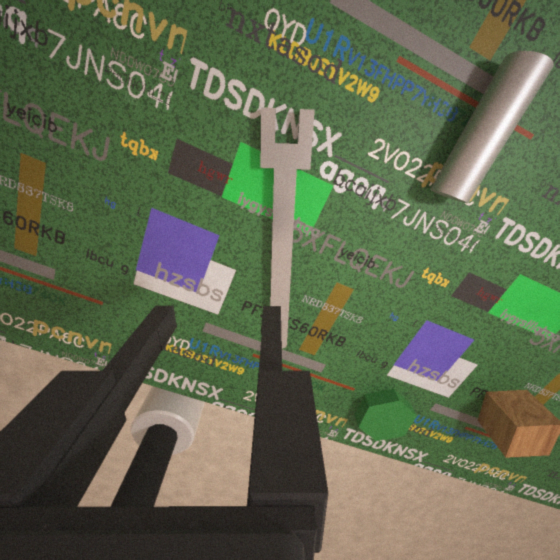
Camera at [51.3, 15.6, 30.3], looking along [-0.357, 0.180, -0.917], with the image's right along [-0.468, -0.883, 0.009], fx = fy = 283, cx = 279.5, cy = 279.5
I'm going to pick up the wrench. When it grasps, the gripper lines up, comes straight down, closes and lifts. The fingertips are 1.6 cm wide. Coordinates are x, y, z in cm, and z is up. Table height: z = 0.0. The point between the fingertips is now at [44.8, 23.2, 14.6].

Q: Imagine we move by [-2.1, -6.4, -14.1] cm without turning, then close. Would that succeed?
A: No.

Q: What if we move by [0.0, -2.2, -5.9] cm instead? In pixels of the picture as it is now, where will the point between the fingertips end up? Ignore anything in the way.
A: [256, 267]
